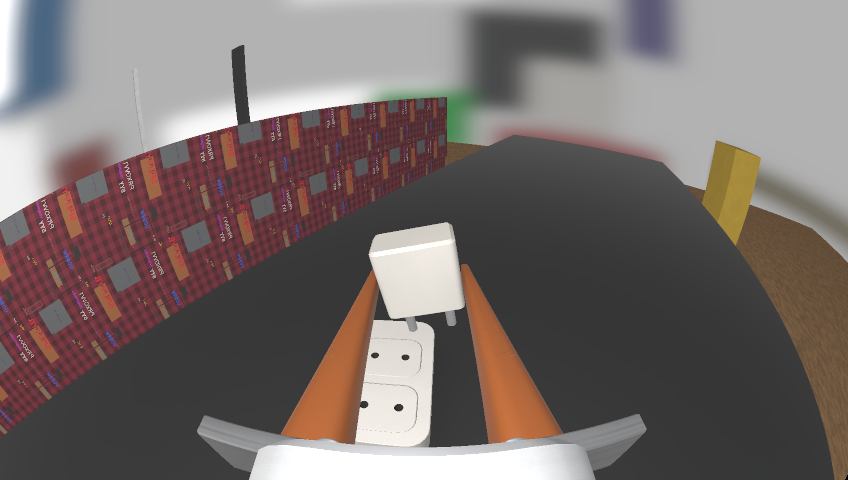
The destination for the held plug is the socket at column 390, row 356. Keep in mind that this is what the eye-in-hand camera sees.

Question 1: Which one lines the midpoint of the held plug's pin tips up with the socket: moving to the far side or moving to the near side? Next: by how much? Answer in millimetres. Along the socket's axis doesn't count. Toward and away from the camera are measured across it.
18 mm to the far side
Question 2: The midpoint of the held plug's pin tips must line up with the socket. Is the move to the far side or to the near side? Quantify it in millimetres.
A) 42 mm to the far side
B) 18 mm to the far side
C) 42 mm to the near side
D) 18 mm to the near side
B
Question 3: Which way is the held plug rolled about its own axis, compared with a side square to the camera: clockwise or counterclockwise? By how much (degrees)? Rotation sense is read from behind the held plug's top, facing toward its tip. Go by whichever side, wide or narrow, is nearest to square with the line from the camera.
8° clockwise
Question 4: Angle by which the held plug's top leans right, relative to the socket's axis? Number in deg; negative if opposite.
-10
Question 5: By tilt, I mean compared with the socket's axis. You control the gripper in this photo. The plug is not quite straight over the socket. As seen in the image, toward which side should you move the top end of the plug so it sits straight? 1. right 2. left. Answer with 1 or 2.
1
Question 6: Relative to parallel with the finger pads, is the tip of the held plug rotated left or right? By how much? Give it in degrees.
11° right
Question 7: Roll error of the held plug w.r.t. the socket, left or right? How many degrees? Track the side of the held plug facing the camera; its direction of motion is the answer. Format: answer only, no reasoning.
4° right
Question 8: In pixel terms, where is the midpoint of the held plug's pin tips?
(432, 326)
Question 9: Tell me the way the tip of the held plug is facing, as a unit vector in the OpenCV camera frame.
[0.19, 0.88, 0.44]
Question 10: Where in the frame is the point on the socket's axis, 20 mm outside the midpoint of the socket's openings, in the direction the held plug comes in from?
(387, 334)
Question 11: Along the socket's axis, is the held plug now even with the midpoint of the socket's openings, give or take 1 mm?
No
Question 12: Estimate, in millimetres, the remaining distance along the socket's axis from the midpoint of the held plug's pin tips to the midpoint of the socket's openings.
42 mm
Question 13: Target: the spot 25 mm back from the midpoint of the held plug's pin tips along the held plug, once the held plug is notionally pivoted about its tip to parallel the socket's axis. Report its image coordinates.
(433, 286)
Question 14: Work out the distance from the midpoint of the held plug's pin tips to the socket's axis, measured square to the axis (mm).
30
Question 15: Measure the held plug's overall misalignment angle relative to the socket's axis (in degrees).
10
